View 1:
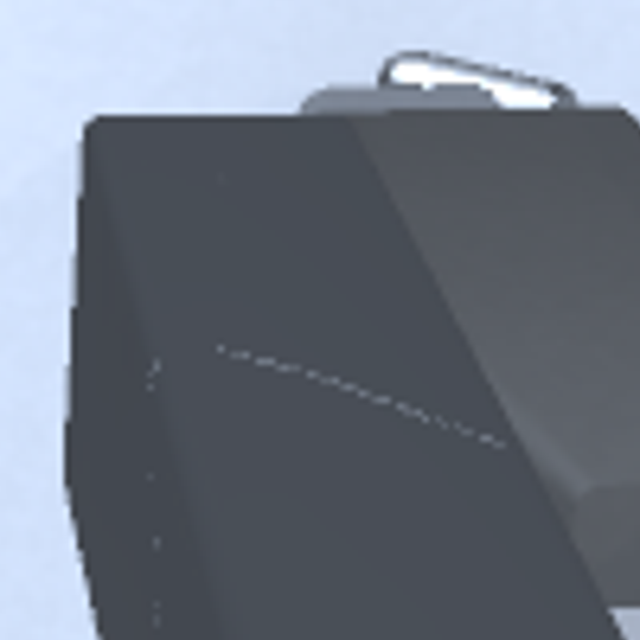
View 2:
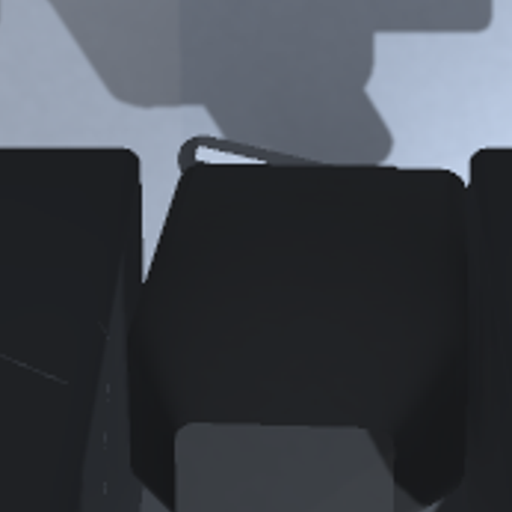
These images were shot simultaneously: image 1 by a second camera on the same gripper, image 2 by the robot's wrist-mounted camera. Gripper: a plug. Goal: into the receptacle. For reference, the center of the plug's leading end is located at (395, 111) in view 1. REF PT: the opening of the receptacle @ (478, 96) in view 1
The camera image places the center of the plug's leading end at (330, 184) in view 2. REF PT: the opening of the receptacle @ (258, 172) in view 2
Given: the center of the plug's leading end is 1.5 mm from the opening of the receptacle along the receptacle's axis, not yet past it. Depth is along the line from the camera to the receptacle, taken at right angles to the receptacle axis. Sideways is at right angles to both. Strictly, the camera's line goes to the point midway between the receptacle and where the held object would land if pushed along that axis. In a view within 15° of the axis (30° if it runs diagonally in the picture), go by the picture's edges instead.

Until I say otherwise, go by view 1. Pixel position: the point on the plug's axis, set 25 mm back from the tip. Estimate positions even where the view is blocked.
(620, 435)
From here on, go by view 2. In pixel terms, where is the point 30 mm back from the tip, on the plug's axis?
(287, 458)
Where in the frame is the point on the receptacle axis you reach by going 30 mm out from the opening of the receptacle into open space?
(242, 452)
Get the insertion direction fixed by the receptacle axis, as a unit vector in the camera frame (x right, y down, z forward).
[0.00, -0.37, 0.93]
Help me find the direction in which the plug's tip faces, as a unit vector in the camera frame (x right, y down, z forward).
[0.07, -0.35, 0.93]
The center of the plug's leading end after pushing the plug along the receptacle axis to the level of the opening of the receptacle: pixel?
(330, 173)
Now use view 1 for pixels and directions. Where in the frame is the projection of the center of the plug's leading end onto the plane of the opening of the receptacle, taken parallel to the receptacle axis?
(386, 95)
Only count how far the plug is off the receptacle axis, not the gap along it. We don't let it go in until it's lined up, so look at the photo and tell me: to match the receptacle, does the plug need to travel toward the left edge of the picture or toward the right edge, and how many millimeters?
Toward the right edge, 3.1 mm
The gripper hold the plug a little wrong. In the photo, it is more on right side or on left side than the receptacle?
Left side
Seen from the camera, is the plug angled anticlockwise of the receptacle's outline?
Yes
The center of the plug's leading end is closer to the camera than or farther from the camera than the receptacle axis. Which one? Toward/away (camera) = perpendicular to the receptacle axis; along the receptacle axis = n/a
Closer
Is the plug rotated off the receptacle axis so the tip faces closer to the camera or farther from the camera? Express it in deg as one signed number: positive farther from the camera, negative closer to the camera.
-3
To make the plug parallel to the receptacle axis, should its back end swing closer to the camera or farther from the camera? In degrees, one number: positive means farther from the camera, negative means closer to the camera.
-3
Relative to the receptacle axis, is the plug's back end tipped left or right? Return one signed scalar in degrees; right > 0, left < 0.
3
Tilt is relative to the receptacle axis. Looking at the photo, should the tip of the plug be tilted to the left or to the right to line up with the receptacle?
To the right.
